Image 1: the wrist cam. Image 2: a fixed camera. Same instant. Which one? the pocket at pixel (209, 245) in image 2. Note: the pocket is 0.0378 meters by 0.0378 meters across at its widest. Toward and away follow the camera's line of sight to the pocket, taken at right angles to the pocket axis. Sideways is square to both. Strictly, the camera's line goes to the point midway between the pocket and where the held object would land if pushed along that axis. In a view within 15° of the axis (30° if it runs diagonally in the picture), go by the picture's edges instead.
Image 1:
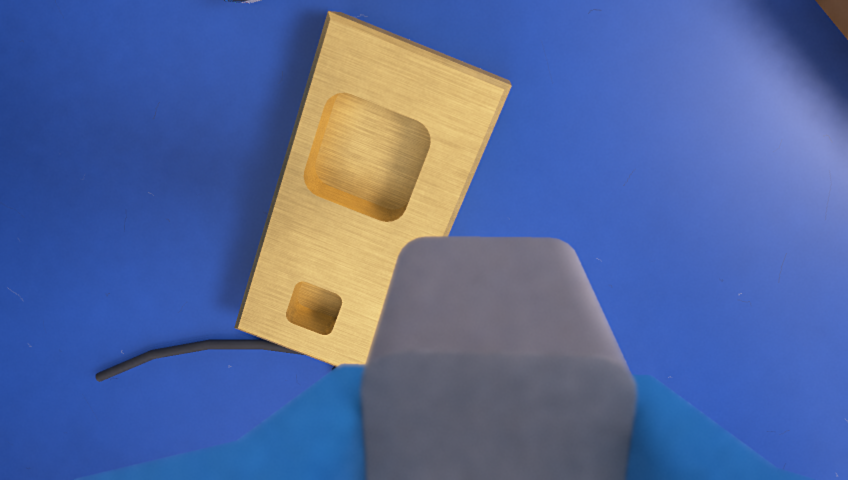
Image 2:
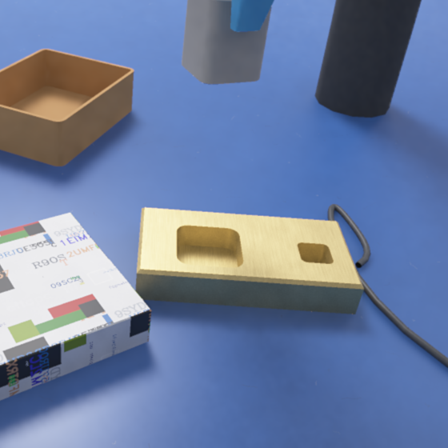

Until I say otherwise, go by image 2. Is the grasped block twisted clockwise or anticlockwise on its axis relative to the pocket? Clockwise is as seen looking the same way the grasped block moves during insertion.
anticlockwise
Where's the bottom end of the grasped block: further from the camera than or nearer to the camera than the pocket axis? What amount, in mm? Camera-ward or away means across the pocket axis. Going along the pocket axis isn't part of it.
42 mm further
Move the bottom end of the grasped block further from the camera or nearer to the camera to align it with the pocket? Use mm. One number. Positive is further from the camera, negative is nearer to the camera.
-42
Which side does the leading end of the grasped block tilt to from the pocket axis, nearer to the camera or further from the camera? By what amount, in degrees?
1.4 degrees nearer
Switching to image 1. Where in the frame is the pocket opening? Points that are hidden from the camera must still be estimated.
(365, 159)
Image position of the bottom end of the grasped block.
(485, 318)
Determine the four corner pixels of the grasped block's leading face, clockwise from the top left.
(395, 235), (581, 237), (568, 395), (401, 390)
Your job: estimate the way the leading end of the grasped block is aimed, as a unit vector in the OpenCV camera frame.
[0.07, -0.35, 0.93]
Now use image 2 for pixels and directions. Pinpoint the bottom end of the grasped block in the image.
(219, 71)
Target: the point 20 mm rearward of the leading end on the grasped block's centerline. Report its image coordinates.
(224, 35)
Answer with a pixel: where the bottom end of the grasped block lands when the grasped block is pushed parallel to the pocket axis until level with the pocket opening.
(202, 204)
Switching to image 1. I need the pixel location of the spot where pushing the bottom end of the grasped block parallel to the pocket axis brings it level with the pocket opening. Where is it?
(485, 199)
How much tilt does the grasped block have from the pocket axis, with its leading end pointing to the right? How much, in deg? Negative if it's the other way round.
-1.4
